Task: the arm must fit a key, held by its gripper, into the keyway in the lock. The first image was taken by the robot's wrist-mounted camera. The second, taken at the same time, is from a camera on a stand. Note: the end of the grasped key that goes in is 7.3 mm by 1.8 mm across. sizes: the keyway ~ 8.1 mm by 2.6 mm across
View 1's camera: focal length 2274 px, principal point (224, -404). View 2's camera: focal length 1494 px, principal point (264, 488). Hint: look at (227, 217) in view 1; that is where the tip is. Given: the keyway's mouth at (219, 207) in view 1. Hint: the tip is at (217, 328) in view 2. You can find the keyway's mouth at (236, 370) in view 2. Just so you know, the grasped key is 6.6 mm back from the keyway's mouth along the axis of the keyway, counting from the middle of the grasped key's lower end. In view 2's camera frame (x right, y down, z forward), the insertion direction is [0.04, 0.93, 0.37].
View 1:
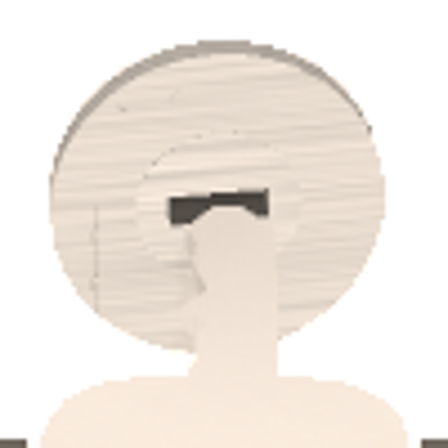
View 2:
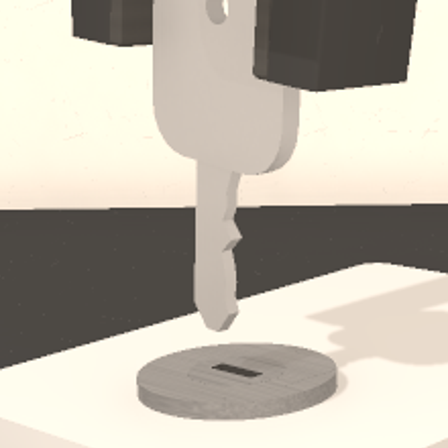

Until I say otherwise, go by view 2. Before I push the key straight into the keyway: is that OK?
No. Tilt the key's back end 4° left and 5° to the far side, pivoting on its tip. Shift the key 2 mm right and 2 mm to the far side. Then guide it straight in.
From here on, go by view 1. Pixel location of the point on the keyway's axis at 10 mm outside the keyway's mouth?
(232, 277)
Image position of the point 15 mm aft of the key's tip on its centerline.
(225, 333)
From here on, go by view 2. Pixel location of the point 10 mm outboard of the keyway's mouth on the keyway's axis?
(232, 298)
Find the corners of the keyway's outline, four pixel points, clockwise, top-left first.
(209, 367), (222, 363), (264, 373), (251, 378)
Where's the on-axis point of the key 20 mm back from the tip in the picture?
(221, 178)
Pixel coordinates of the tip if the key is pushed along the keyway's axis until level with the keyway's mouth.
(220, 376)
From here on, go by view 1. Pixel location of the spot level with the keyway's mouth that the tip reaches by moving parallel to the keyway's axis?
(218, 173)
